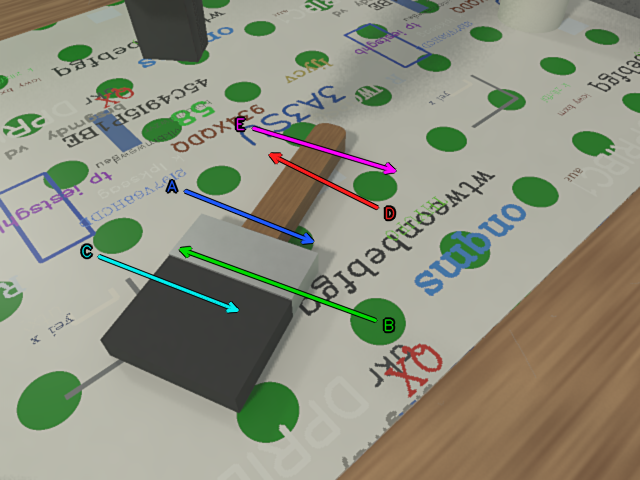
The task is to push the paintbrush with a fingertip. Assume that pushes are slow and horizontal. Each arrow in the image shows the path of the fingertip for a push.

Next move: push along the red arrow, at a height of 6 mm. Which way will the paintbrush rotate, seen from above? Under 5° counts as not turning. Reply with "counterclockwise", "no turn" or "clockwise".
counterclockwise
